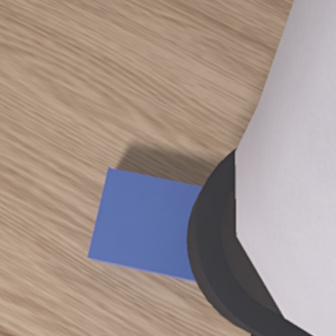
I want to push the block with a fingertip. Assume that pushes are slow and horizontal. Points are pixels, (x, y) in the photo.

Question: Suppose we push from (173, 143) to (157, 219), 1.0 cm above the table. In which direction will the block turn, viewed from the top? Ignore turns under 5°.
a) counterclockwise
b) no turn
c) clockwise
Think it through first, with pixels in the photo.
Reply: In the photo, it goes mostly down.
The center of mass is at (157, 226).
The push's line passes through the center of mass.
Pushing down, through the center of mass, slides it with almost no turn.
Answer: b
